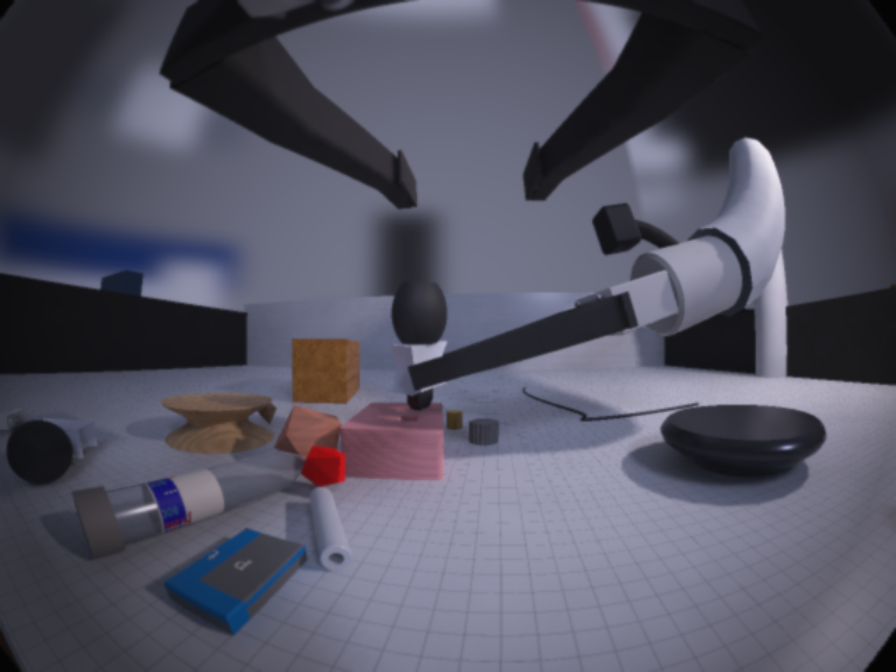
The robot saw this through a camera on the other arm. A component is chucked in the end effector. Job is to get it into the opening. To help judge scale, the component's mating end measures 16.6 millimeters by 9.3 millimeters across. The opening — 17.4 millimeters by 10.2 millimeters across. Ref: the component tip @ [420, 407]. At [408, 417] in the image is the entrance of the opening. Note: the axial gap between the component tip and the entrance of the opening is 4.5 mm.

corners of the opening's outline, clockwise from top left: [401, 414], [417, 415], [415, 420], [398, 420]

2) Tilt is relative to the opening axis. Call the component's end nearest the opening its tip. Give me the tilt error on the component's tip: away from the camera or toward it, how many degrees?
Away from the camera, 6°

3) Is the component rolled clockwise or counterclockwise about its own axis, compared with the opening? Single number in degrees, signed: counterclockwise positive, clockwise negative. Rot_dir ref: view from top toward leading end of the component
-29
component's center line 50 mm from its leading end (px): [420, 329]
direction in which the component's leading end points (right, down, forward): [0.00, 1.00, 0.06]

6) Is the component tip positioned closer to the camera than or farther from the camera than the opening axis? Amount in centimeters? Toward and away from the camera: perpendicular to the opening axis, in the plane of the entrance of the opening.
Can't tell exactly from this view: somewhere between 0.60 cm closer and 1.20 cm farther. I'd look again from closer, or from another side.

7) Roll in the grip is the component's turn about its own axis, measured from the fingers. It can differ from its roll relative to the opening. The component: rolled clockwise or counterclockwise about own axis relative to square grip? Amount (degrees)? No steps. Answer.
clockwise, 29°

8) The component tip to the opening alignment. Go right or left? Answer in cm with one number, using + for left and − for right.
0.74

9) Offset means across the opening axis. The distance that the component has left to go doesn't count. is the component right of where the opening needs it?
yes

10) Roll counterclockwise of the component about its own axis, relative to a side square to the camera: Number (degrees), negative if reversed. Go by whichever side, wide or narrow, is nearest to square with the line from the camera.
-32
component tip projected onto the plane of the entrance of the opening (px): [420, 414]
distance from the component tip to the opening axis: 1.17 cm
